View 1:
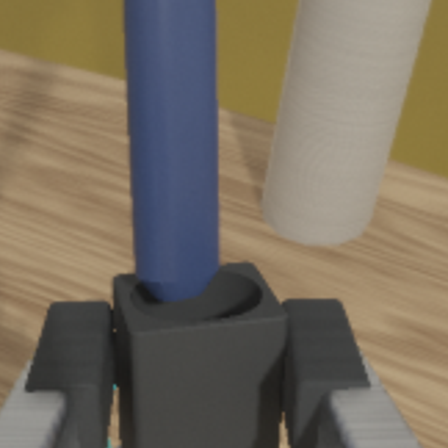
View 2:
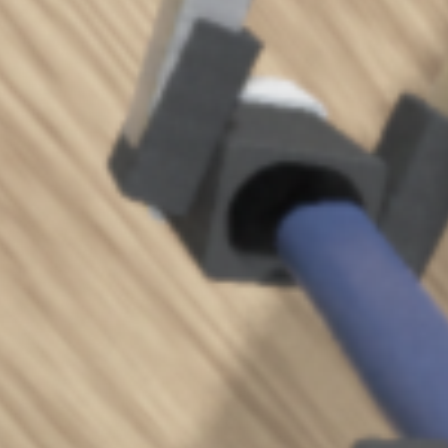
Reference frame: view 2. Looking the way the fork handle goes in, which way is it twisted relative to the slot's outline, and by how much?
Counterclockwise, 15°
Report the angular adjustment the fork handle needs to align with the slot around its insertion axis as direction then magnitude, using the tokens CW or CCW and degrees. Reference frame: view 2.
CW 15
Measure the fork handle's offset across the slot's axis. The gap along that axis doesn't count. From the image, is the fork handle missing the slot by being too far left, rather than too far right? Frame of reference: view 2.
No
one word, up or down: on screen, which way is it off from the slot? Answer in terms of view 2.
down
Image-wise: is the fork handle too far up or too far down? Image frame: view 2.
Too far down
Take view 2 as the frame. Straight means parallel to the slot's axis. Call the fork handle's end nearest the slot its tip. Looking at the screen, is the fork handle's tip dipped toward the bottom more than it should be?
No
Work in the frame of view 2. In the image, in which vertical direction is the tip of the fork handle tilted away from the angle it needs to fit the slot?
Up
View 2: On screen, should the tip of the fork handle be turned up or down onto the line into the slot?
down
